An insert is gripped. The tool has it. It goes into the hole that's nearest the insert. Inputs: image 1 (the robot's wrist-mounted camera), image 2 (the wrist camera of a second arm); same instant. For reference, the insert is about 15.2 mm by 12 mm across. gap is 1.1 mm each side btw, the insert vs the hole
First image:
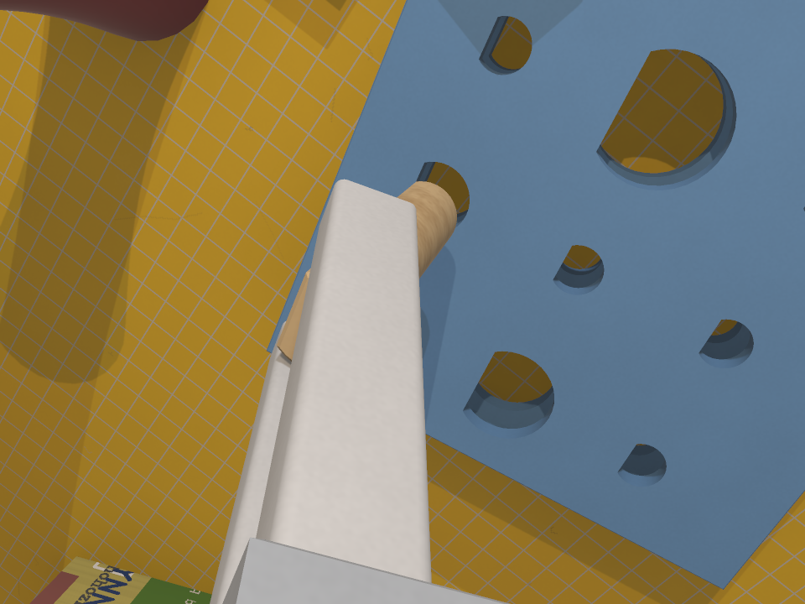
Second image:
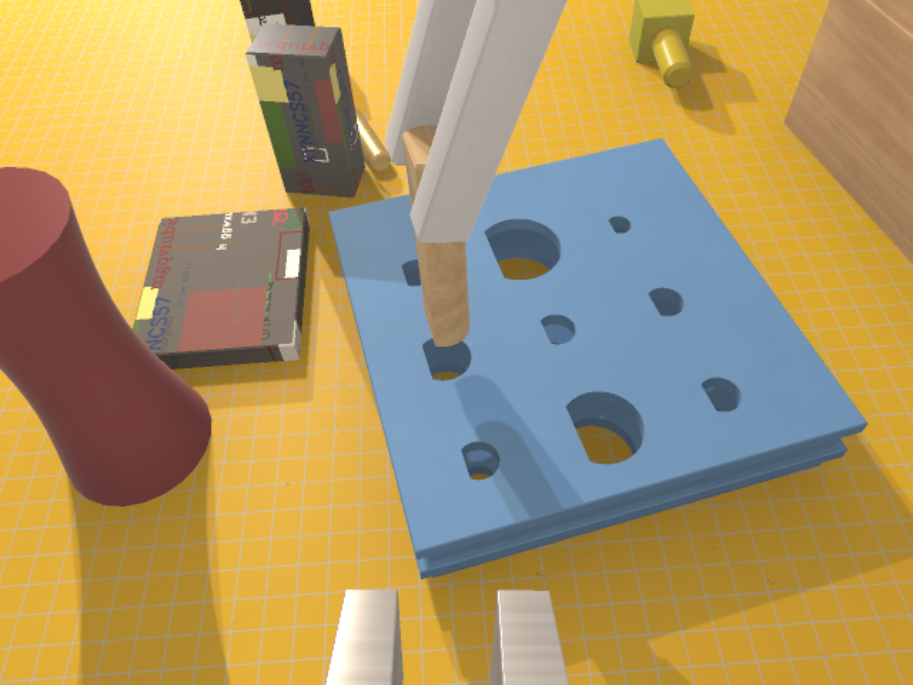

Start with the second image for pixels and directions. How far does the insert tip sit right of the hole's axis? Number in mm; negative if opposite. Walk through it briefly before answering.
Tip at (444, 327), hole at (443, 357)
Gap along the axis ≈ 15.0 mm
Pushed straight in, it lands at (446, 357)
Its miss has a component of 3.1 px right
Scale that way ≈ 3.19 px/mm
Offset = 3.1 / 3.19 = 1.0 mm
=> 1.0
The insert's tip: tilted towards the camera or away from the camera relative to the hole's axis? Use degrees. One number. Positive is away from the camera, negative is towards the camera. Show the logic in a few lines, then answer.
If it were straight, the insert would be seen about 38° from end-on
It's seen about 38° from end-on
Its back end leans 38 - 38 = 0°
=> 0
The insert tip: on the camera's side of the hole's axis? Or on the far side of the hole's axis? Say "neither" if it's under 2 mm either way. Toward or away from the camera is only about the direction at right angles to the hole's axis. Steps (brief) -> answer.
The second image: tip at (444, 327), hole at (443, 357)
The first image: tip at (423, 215), hole at (433, 198)
Let g be the gap along the axis, d the offset away from the second image's camera, and s the offset to the right in the second image
s ≈ 1.0 mm
In the second image it looks 8.9 mm out along the axis: 0.58 g + 0.81 d = 8.9
In the first image it looks 4.1 mm out along the axis: 0.29 g - 0.95 d - 0.12 s = 4.1
Solving: g = 15.1 mm, d = 0.2 mm
=> neither
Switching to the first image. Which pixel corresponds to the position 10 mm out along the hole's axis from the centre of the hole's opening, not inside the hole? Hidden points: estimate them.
(424, 208)
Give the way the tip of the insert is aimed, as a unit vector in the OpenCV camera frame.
[0.25, -0.33, 0.91]
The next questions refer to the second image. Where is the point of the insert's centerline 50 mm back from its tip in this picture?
(432, 201)
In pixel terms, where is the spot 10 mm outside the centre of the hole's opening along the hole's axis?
(442, 338)
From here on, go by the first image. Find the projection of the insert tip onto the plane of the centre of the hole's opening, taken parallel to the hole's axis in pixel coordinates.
(436, 200)
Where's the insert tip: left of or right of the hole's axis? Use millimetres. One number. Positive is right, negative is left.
0.9
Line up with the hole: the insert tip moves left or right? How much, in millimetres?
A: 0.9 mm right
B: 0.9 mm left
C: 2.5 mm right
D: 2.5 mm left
B
